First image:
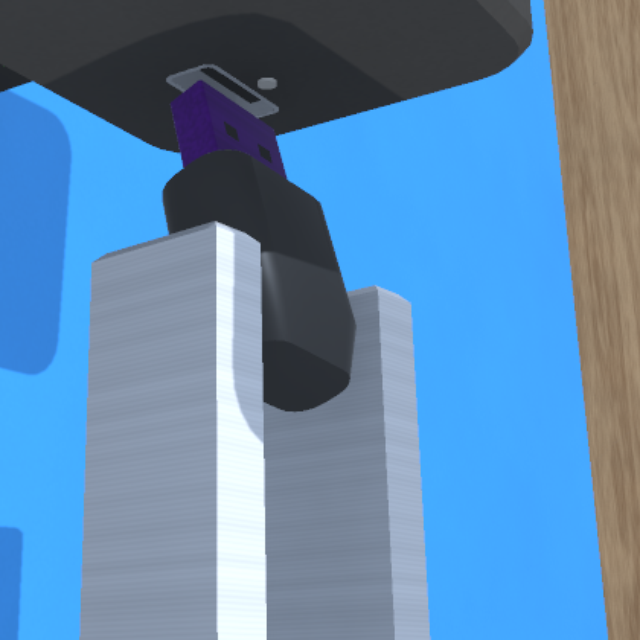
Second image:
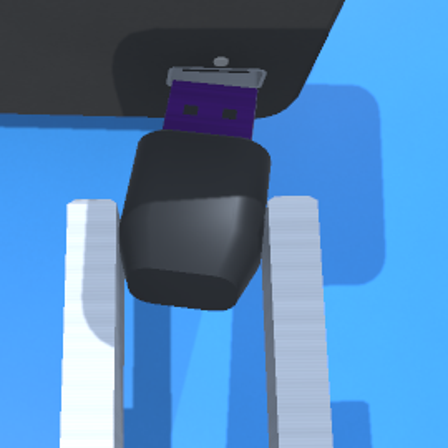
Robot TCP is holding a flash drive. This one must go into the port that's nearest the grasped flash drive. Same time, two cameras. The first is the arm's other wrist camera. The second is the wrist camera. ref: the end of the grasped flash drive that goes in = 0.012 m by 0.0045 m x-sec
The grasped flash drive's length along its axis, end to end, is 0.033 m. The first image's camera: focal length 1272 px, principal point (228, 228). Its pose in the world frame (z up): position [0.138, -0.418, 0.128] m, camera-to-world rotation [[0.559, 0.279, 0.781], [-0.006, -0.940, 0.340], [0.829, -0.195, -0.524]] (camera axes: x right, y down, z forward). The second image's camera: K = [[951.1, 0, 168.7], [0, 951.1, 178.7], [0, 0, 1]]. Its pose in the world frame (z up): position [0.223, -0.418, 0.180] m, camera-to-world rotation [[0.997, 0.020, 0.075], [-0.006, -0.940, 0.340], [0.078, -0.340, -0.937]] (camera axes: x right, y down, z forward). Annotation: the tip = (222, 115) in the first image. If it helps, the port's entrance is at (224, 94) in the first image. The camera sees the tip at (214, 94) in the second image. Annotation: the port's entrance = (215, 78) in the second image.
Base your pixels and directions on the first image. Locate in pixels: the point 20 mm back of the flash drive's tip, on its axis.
(258, 263)

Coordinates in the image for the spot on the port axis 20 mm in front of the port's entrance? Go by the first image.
(225, 273)

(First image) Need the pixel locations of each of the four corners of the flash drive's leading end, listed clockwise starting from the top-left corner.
(168, 102), (200, 77), (274, 128), (243, 151)

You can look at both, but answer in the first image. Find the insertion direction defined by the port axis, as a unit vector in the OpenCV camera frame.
[-0.01, -0.94, 0.34]

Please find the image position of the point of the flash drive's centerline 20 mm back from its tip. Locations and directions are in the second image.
(196, 204)

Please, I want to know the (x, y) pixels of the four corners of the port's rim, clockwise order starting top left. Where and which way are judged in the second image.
(172, 68), (263, 71), (257, 87), (169, 84)

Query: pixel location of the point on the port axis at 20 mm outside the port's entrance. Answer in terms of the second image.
(219, 212)

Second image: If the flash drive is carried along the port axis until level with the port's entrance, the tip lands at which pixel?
(214, 77)

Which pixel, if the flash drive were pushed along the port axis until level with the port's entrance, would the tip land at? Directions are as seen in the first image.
(222, 93)

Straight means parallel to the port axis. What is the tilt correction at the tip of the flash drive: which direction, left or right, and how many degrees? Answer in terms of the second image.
Left, 8°

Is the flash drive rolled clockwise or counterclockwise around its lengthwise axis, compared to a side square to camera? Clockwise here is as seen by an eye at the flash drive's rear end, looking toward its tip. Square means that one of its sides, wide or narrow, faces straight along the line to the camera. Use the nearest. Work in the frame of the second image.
Counterclockwise

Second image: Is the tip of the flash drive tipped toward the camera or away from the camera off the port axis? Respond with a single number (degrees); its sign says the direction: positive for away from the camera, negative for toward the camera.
20

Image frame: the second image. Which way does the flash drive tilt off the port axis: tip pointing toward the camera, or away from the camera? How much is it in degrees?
20° away

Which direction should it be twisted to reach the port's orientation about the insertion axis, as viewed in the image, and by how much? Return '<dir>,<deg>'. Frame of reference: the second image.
clockwise,6

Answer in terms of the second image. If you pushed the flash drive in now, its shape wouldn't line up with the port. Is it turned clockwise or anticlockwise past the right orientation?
It's turned anticlockwise past it.

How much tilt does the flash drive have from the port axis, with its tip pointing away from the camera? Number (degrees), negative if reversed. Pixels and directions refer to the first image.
19

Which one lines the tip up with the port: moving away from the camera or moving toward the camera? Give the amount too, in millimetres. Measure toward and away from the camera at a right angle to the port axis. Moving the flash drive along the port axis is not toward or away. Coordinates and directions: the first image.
0 mm
